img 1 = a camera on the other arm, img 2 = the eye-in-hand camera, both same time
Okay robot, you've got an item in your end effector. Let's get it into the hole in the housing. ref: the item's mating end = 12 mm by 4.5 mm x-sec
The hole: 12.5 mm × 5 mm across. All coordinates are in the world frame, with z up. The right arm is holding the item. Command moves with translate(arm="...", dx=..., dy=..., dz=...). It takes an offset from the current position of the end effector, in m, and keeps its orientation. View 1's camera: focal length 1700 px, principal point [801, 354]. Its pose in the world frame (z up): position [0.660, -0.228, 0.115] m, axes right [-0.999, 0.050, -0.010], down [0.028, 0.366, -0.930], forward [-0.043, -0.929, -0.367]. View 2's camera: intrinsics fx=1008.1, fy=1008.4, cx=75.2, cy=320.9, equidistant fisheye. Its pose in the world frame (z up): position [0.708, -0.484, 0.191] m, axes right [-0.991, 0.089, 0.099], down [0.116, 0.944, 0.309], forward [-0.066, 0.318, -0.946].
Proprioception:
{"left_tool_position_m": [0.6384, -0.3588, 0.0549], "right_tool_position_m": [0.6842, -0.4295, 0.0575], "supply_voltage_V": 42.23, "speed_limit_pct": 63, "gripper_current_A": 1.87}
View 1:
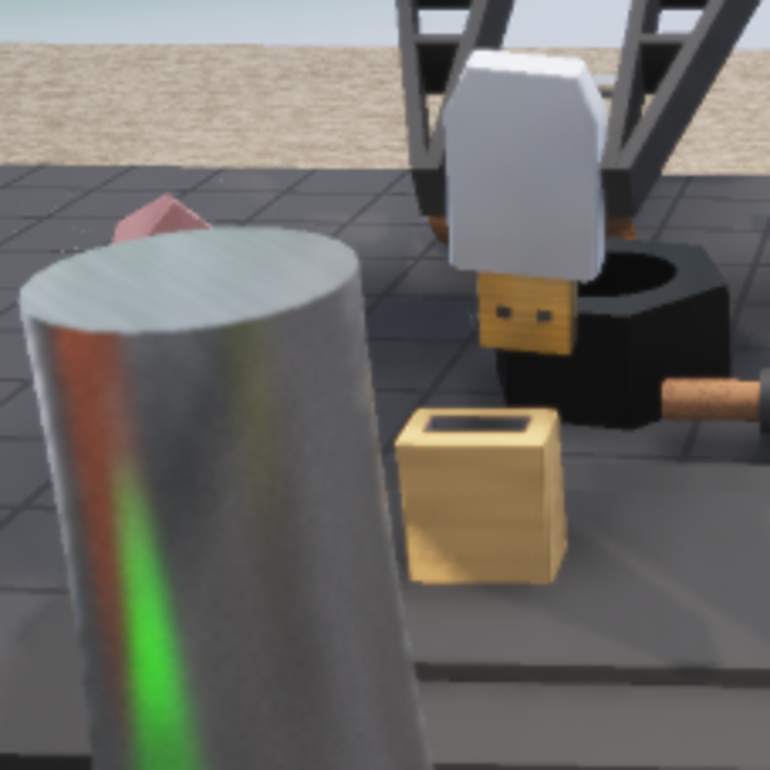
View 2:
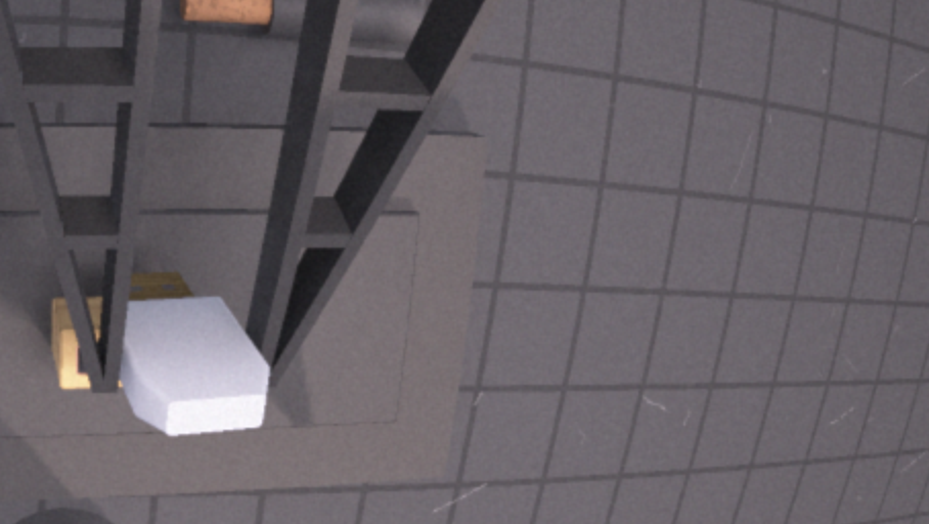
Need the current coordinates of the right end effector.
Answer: [0.6842, -0.4295, 0.0575]

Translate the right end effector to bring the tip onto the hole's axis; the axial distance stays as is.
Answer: translate(arm="right", dx=0.0051, dy=0.0142, dz=0.0000)

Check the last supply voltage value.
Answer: 42.23 V

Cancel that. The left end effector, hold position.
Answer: translate(arm="left", dx=0.0000, dy=0.0000, dz=0.0000)
